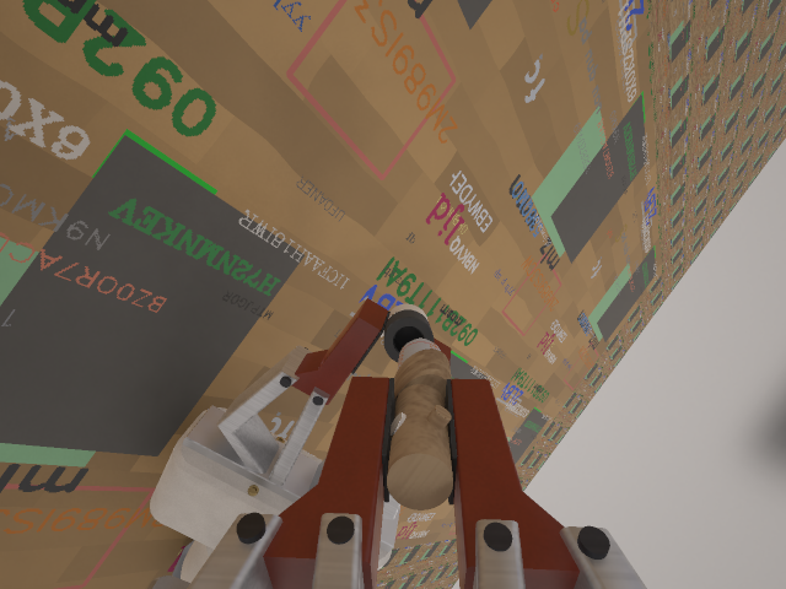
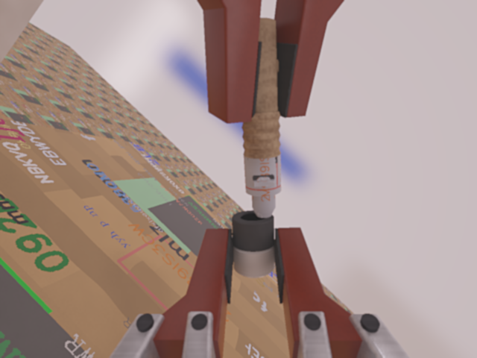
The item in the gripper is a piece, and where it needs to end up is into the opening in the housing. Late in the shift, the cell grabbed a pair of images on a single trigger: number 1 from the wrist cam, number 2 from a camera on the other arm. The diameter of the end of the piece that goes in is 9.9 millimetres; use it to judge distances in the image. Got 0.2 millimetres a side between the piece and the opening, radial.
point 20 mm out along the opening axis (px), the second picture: (251, 169)
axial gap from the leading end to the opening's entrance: 0.0 cm
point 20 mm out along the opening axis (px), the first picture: (411, 360)

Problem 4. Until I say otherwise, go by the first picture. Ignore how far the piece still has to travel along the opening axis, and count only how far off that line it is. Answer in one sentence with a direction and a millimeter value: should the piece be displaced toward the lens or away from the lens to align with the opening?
It should be displaced 3 mm toward the lens.

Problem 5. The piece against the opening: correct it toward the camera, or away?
toward the camera
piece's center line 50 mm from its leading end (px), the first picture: (420, 423)

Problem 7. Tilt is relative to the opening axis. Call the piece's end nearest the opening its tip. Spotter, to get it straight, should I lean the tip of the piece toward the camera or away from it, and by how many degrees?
Away from the camera, 2.9°

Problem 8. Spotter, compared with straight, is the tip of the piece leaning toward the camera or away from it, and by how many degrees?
Toward the camera, 2.9°

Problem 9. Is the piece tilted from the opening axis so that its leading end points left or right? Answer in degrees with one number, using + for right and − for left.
4.7
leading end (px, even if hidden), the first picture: (420, 347)
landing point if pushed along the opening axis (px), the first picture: (420, 347)
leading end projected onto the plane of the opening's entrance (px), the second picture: (264, 215)
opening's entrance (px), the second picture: (252, 216)
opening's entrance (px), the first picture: (408, 341)
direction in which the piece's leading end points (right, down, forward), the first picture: [0.06, -0.26, 0.96]
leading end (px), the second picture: (264, 214)

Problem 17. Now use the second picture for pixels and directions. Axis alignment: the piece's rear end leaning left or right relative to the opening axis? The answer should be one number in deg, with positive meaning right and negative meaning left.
-1.4
